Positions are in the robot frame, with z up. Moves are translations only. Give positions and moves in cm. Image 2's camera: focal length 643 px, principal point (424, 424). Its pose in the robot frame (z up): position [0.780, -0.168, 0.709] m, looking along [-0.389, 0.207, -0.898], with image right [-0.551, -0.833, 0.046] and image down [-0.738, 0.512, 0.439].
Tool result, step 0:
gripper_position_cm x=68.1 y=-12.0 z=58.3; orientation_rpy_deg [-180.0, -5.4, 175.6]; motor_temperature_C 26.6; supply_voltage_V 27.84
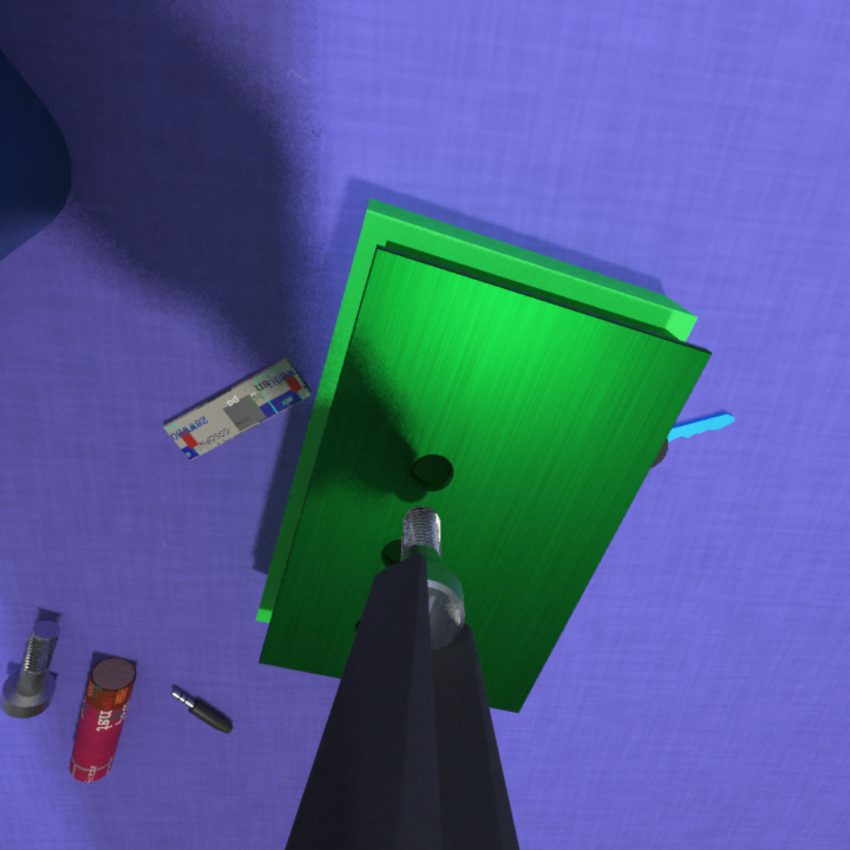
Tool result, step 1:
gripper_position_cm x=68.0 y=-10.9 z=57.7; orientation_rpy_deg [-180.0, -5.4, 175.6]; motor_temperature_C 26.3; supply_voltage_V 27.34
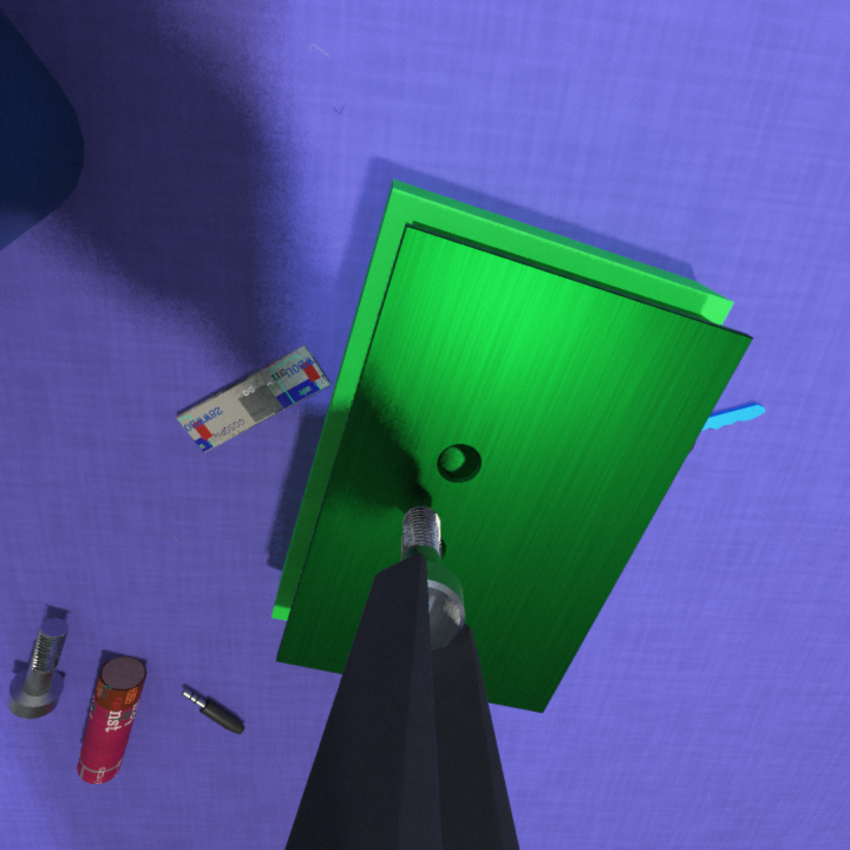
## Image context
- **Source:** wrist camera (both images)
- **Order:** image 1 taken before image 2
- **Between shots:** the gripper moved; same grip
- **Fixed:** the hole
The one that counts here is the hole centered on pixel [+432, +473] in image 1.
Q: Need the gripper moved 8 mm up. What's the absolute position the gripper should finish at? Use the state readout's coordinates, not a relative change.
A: x=68.0 y=-10.9 z=58.5
